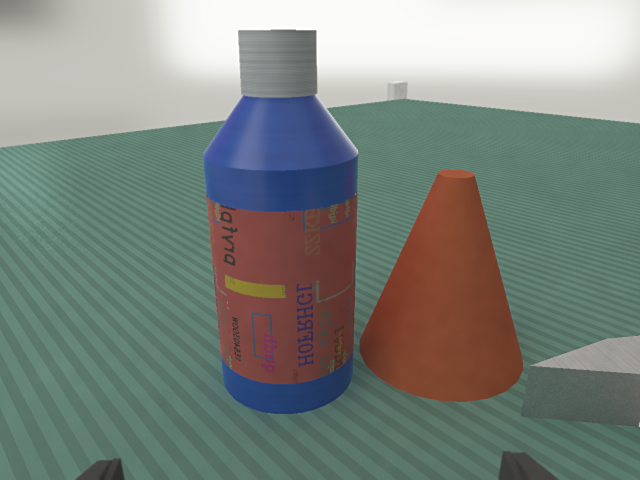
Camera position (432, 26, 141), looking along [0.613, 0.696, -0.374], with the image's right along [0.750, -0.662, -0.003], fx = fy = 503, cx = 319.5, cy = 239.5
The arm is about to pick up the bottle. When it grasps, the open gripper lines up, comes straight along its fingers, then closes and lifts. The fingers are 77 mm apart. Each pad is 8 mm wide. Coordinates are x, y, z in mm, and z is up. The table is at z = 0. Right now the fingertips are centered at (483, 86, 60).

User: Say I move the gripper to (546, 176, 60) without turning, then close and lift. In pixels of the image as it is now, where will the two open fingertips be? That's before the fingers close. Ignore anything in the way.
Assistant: (190, 255) and (380, 253)

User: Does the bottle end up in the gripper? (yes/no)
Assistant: yes
